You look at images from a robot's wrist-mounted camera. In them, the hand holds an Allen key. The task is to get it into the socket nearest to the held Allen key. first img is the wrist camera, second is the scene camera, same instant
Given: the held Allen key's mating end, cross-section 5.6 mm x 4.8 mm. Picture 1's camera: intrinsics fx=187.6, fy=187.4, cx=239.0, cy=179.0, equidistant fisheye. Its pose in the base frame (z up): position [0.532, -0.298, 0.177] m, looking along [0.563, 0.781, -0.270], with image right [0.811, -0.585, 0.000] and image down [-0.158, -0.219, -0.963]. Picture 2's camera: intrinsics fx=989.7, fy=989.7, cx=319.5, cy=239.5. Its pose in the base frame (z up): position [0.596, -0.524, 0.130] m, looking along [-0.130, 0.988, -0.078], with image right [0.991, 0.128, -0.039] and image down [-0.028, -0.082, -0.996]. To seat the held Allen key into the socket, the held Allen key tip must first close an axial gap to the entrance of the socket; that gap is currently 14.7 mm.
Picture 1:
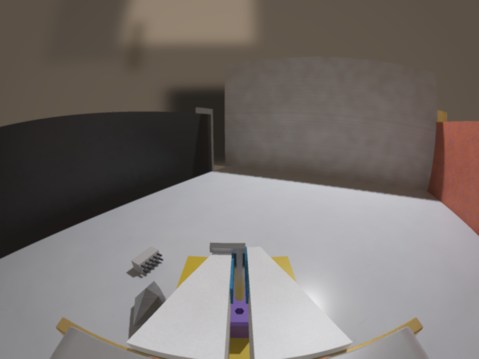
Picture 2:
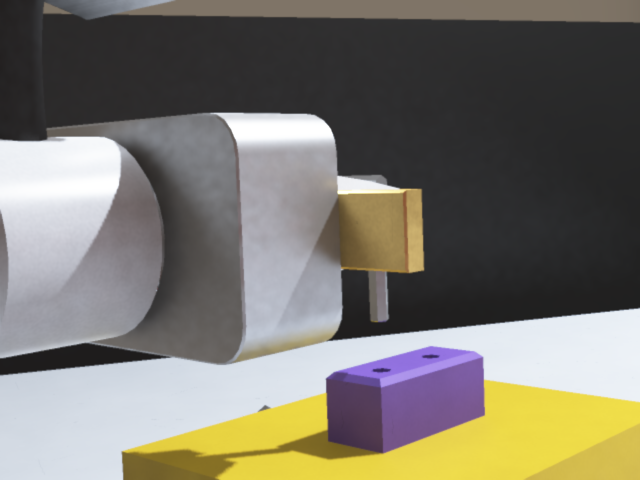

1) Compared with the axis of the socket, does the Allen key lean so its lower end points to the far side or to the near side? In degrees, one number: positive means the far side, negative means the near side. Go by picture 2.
0

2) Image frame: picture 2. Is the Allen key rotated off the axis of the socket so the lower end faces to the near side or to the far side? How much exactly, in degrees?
0°

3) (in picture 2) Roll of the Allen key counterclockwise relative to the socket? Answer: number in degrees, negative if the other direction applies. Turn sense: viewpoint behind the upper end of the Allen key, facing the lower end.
0

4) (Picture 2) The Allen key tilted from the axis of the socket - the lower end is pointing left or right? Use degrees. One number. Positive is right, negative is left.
0
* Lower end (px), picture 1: (239, 298)
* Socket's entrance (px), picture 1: (239, 311)
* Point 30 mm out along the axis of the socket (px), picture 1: (239, 281)
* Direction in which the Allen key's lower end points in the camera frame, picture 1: [0.00, 0.96, 0.28]
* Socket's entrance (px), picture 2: (381, 370)
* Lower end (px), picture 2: (379, 320)
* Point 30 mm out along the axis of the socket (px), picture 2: (377, 268)
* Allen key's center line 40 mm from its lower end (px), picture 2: (374, 183)
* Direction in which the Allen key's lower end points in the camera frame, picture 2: [0.04, 1.00, 0.08]
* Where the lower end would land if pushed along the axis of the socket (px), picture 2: (381, 370)
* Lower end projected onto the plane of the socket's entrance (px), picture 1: (239, 311)

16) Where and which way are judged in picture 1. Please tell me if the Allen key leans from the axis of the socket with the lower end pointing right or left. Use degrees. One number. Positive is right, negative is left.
0
